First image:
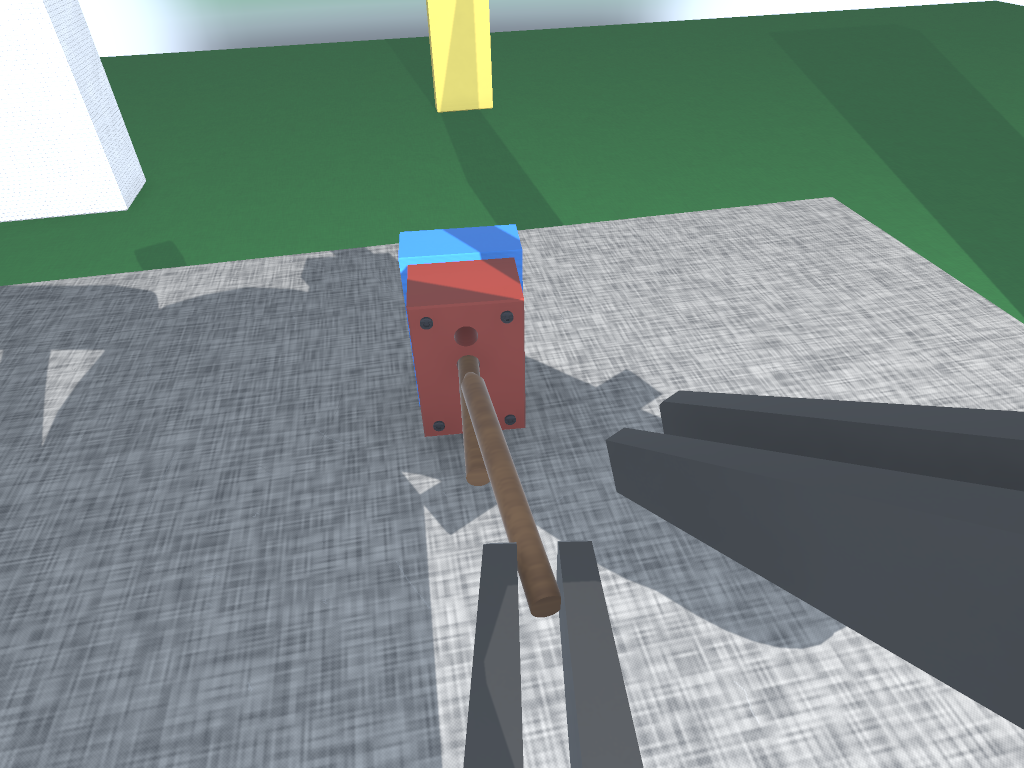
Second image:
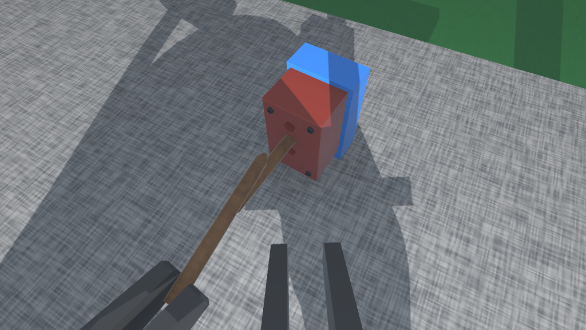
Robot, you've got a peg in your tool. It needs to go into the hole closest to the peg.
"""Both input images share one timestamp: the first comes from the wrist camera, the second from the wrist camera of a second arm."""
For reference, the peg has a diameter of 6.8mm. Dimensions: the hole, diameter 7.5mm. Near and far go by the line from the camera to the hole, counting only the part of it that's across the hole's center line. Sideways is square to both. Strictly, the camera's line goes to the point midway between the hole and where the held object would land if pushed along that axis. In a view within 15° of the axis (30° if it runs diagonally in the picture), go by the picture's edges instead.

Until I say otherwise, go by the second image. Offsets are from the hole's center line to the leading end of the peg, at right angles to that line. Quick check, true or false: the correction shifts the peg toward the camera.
False
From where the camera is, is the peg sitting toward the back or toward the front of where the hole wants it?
front
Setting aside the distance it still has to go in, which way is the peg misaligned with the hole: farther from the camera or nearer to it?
Nearer
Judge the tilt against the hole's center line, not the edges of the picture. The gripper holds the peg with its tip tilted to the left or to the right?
The tip is tilted to the left.
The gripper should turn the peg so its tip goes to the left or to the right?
So the tip goes to the right.
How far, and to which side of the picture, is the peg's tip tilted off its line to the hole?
7.1° to the left
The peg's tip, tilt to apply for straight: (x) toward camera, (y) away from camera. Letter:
x
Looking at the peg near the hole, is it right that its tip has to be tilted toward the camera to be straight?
Yes
